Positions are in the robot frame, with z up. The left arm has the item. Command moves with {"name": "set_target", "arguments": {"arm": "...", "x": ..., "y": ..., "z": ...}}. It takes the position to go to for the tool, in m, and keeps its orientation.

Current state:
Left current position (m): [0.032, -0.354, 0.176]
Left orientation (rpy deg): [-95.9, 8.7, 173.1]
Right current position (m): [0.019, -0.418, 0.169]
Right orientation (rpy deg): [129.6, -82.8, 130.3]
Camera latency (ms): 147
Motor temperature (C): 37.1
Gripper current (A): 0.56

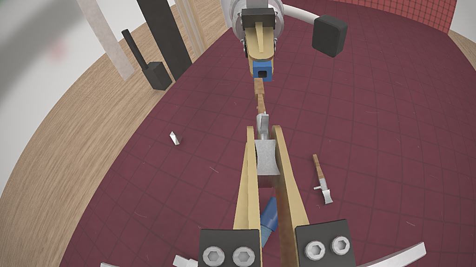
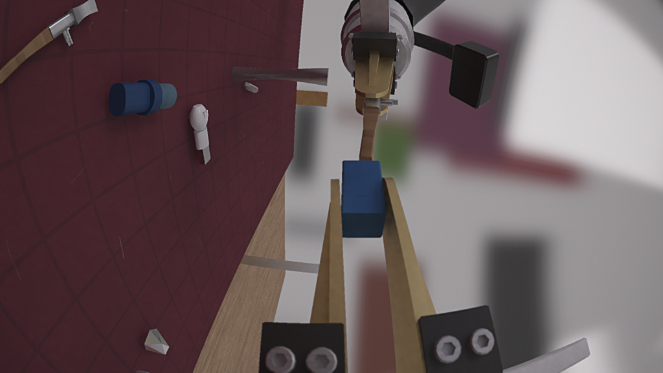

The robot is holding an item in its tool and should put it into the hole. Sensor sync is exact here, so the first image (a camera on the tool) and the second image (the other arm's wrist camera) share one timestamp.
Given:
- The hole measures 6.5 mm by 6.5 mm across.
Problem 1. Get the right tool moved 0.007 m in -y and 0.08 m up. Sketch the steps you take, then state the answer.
Now at [0.019, -0.418, 0.169]
Move by [0.000, -0.007, 0.080]
x: 0.019 + 0.000 = 0.019
y: -0.418 - 0.007 = -0.425
z: 0.169 + 0.080 = 0.249
Final answer: {"name": "set_target", "arguments": {"arm": "right", "x": 0.019, "y": -0.425, "z": 0.249}}
